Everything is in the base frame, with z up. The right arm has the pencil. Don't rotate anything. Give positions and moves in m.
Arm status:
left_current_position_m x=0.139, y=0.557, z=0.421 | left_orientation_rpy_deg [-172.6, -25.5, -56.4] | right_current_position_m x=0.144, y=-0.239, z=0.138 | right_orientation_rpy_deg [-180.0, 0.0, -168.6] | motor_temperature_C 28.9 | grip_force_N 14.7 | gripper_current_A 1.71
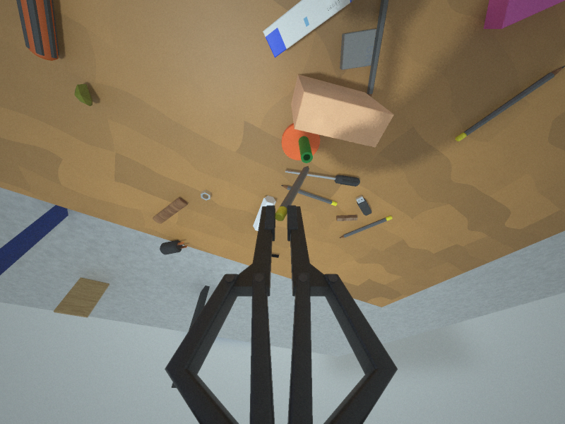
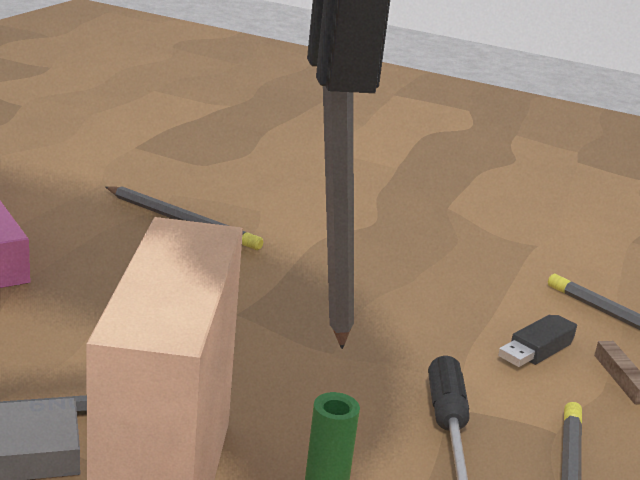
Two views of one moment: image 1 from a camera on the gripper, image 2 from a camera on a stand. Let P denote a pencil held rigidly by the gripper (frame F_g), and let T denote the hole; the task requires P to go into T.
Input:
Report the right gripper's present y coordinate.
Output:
-0.239
